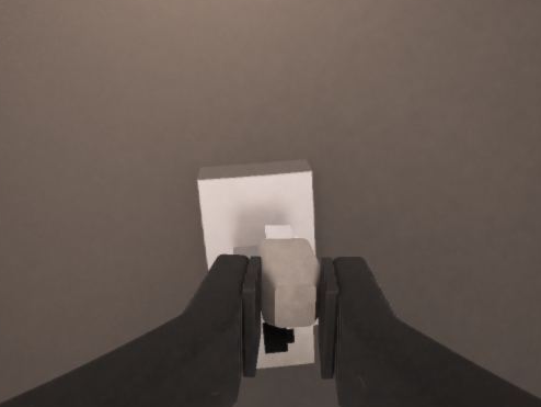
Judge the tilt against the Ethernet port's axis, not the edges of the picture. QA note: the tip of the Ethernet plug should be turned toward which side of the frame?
Right
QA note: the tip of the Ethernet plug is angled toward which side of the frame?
Left
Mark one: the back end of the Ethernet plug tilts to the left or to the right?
right
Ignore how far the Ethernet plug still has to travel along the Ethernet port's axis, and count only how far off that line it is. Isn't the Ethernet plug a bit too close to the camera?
Yes
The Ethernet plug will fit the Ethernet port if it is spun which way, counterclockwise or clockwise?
counterclockwise
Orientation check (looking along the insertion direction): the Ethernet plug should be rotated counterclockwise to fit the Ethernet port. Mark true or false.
True
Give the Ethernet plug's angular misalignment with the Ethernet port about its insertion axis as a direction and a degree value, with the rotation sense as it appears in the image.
clockwise 5 deg
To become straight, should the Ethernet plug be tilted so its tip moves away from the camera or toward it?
It should be tilted so its tip moves toward the camera.
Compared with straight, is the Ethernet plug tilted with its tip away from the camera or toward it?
It's tilted with its tip away from the camera.
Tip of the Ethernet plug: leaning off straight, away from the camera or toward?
Away
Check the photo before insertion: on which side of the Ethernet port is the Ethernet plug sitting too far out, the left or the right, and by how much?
The right, 4.6 mm
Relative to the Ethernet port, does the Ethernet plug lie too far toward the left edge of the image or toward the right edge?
It lies too far toward the right edge.
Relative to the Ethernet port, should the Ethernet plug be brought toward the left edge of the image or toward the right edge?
It should be brought toward the left edge.
